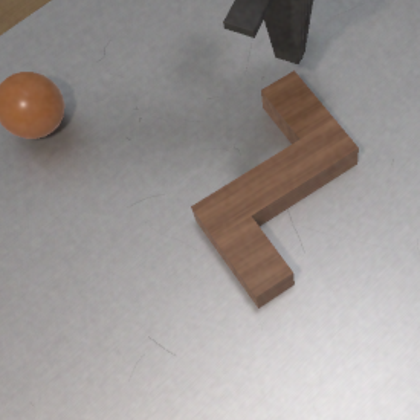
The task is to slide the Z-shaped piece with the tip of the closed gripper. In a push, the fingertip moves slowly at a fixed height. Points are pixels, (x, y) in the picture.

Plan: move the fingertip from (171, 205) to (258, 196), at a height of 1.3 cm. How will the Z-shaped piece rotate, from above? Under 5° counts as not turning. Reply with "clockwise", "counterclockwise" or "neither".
counterclockwise
